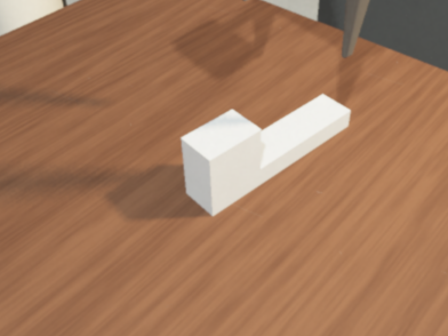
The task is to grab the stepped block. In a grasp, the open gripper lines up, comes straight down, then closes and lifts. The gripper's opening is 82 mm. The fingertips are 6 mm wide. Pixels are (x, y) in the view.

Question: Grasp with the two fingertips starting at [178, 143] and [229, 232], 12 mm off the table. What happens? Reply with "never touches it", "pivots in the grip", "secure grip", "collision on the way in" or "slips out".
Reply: secure grip
